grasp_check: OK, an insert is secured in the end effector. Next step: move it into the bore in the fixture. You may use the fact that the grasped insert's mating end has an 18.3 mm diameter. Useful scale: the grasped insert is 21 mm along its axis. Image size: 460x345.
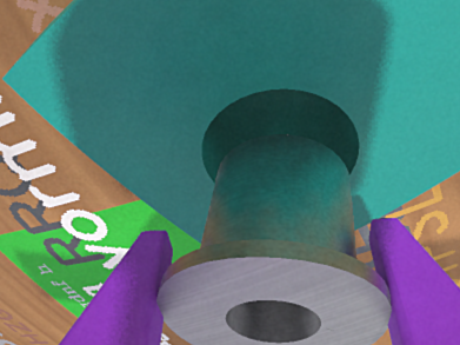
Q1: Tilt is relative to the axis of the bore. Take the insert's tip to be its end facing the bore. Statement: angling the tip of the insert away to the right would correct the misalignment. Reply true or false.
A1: false
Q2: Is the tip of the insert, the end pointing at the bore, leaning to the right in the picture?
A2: Yes
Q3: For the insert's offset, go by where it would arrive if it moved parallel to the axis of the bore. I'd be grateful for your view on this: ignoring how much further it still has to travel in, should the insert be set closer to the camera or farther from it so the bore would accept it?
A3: closer
